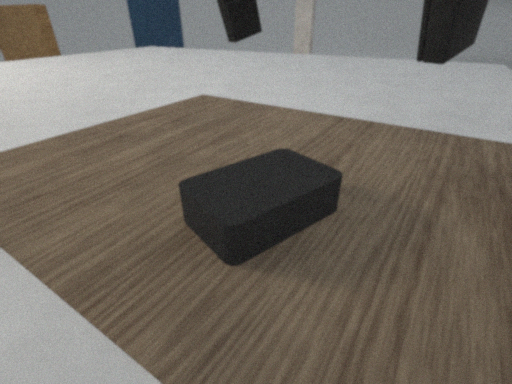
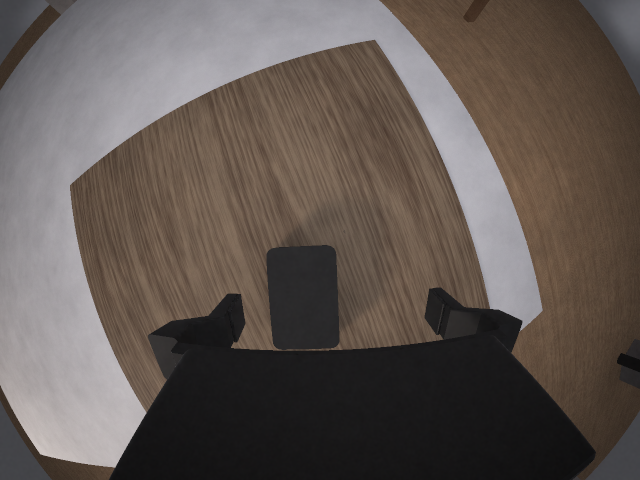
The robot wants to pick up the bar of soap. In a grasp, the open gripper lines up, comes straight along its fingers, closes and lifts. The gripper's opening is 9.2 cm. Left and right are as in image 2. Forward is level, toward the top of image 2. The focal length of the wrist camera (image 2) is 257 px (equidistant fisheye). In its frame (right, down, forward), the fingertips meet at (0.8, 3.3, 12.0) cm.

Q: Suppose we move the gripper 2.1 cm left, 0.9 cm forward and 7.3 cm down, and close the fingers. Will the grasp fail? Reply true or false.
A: false
